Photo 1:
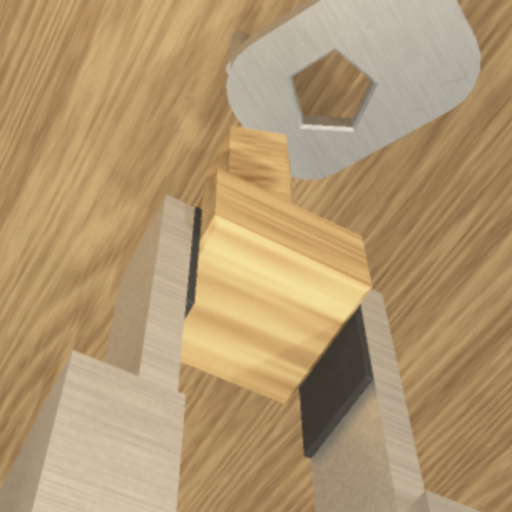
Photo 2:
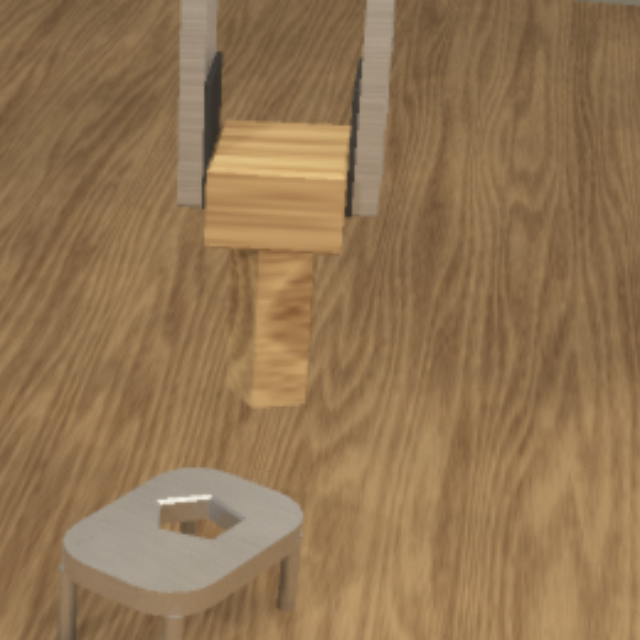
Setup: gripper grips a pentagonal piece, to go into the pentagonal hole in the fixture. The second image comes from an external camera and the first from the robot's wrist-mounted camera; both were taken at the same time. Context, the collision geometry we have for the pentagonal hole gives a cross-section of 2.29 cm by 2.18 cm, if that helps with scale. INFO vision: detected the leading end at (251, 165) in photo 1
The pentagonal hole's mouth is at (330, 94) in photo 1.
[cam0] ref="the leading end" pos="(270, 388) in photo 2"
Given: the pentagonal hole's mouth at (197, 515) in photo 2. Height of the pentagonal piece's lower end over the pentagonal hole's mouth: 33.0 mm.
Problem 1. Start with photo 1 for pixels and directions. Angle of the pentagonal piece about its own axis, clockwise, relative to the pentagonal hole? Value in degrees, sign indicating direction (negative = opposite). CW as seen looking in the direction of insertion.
-29
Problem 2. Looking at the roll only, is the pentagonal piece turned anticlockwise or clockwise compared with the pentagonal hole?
anticlockwise
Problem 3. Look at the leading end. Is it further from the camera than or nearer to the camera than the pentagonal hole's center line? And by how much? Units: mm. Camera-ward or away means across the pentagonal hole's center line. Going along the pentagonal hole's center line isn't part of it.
4.7 mm further
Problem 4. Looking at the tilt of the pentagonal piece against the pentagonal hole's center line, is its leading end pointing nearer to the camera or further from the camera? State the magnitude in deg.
2° further
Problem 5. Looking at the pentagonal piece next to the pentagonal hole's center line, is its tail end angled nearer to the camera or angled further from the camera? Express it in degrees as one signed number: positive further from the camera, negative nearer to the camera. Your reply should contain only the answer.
-2
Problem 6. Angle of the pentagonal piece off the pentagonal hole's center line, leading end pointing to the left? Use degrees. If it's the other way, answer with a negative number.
3
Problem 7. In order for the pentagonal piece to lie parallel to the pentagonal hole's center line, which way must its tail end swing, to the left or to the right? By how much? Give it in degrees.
3° left
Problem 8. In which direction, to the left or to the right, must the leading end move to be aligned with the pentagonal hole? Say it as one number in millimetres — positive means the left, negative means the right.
-20.1
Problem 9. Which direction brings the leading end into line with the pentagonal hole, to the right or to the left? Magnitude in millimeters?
20.1 mm right
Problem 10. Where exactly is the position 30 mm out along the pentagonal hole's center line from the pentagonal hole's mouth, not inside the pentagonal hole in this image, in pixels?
(333, 144)
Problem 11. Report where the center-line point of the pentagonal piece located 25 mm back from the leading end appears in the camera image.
(252, 213)
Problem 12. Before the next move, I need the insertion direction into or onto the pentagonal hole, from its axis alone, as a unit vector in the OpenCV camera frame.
[0.06, -0.62, 0.78]
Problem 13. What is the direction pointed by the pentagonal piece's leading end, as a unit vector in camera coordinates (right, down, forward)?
[0.00, -0.59, 0.81]
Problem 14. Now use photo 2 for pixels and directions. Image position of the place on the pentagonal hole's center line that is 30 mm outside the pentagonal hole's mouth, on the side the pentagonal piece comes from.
(204, 414)
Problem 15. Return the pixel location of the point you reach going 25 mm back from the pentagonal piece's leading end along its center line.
(274, 302)
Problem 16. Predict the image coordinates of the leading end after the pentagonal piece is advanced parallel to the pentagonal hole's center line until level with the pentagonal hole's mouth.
(260, 498)
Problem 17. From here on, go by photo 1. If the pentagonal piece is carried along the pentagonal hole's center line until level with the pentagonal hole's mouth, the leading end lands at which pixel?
(257, 109)
